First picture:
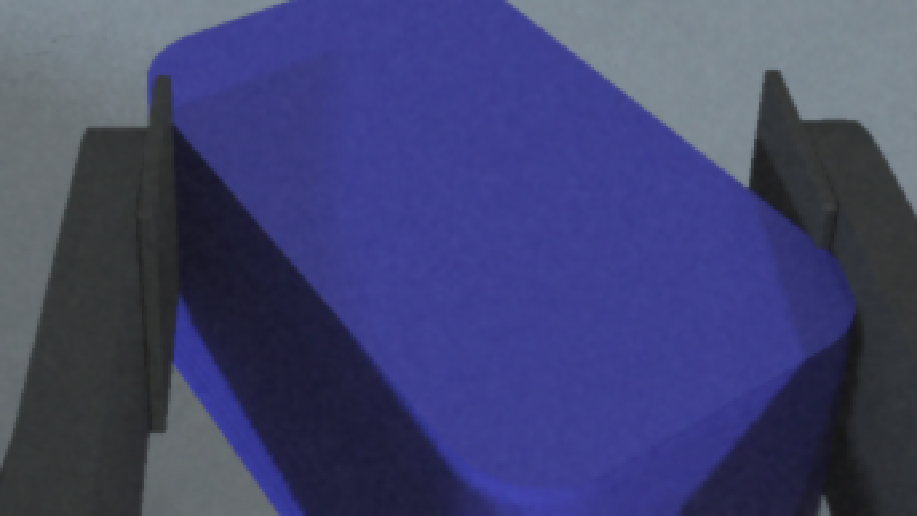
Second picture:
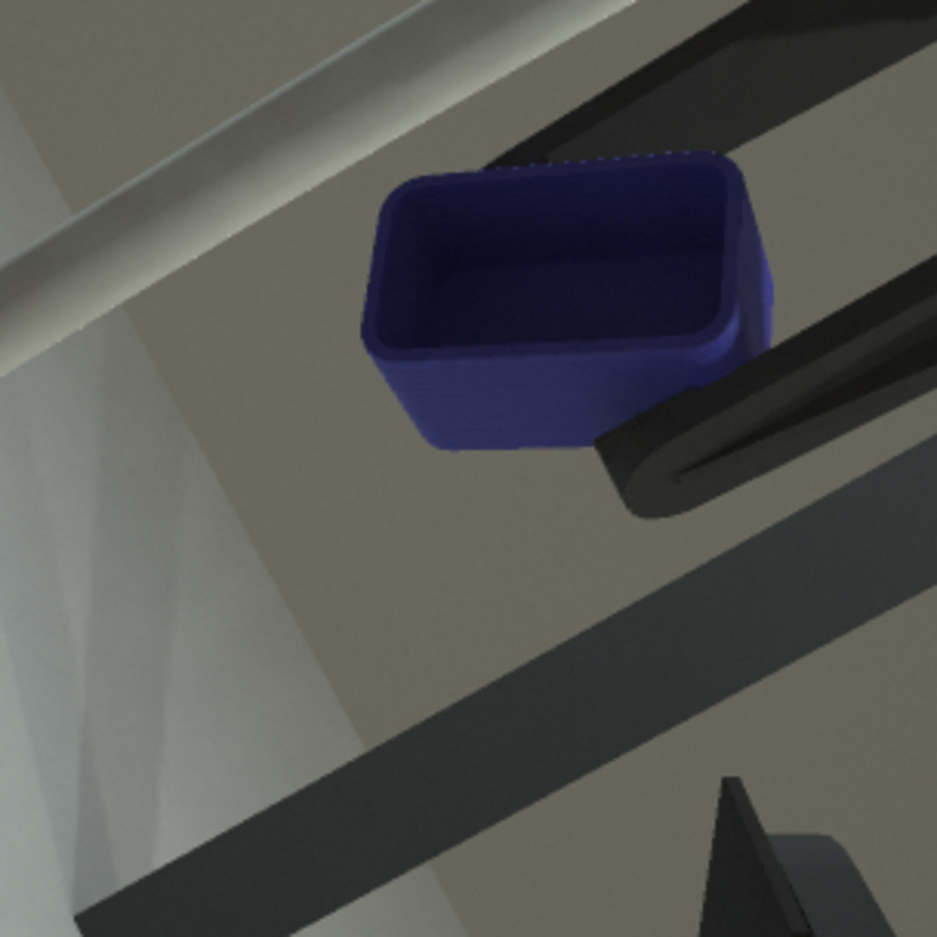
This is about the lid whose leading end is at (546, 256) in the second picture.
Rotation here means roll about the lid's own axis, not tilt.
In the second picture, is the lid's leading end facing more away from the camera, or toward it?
toward

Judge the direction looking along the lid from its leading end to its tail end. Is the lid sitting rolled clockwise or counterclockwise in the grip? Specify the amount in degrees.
31° clockwise

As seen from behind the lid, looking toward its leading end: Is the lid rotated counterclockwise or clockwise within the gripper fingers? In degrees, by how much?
31° counterclockwise
